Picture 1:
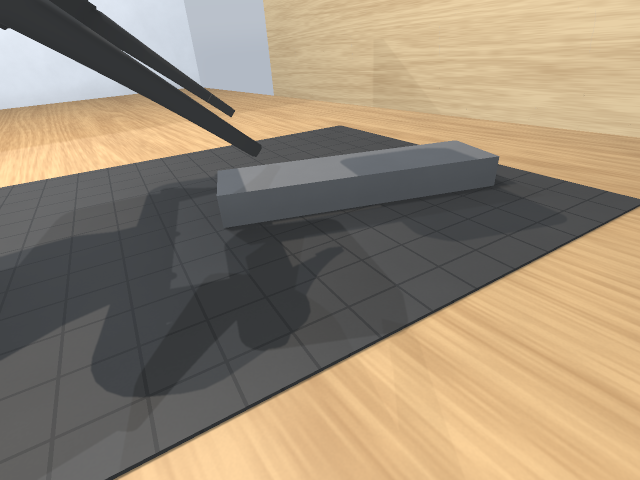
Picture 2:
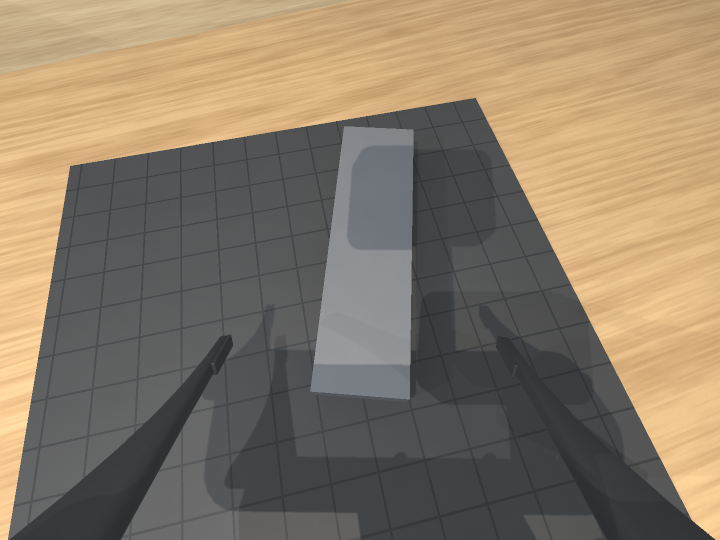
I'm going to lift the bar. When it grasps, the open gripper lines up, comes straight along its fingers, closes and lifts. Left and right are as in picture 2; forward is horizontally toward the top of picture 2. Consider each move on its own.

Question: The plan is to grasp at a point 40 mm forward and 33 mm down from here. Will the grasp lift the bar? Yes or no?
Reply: Yes

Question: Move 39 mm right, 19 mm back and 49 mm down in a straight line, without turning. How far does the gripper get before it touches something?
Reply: About 48 mm

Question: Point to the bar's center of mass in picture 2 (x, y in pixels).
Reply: (370, 245)

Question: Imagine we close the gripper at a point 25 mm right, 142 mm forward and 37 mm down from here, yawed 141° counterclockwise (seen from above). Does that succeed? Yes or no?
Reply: No

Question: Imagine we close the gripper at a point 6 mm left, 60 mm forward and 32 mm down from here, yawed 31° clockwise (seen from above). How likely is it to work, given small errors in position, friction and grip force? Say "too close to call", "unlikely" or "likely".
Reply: too close to call

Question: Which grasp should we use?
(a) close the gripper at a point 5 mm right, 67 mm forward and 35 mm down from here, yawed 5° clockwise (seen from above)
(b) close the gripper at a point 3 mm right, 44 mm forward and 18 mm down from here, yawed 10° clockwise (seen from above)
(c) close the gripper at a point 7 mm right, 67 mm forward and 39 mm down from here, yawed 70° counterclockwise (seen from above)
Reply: (a)

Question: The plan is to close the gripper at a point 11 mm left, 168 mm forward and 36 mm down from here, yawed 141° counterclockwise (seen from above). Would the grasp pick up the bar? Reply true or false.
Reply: false

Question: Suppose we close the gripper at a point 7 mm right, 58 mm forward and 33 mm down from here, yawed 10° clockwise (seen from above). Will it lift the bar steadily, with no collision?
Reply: Yes

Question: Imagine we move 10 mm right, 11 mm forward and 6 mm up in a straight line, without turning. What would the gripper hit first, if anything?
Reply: Nothing

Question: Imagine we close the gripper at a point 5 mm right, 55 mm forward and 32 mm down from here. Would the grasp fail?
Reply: No

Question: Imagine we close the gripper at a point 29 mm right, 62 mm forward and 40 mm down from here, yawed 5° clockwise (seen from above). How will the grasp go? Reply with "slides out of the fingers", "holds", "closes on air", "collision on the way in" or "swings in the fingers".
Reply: holds

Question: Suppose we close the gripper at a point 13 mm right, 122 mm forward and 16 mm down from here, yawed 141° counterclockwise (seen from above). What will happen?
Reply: The fingers miss it, and close on air.

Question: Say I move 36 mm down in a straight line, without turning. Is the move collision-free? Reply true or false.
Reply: true

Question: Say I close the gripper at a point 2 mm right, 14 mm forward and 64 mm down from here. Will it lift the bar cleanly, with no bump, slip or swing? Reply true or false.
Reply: false

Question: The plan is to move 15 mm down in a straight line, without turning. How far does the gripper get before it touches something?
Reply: All the way
